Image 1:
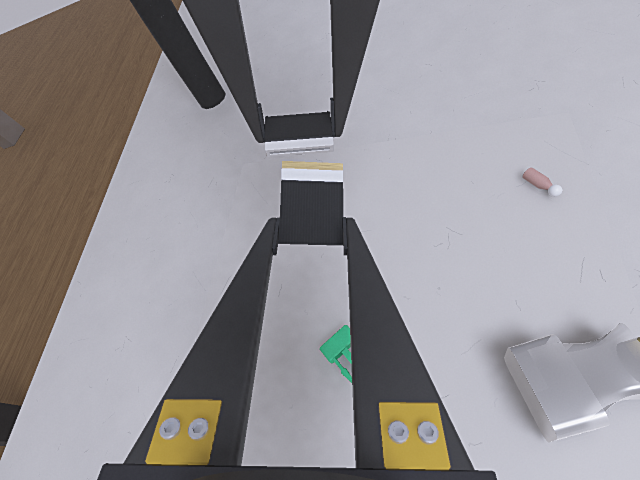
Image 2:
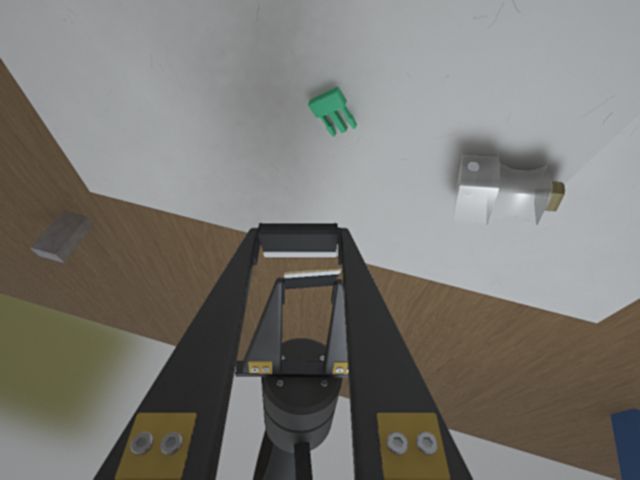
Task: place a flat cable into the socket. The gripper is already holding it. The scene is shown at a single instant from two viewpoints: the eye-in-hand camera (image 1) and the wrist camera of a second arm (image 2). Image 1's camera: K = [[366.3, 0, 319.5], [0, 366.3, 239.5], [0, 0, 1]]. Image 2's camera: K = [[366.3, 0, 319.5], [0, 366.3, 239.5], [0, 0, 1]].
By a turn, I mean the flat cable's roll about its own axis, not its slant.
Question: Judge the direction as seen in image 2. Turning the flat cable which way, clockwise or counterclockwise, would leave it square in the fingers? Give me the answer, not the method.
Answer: clockwise
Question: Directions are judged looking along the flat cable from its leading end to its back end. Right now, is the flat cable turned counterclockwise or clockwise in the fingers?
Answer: counterclockwise
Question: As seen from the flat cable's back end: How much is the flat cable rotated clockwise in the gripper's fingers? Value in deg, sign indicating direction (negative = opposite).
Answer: 6
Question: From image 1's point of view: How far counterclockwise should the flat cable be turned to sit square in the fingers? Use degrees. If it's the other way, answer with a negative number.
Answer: 6
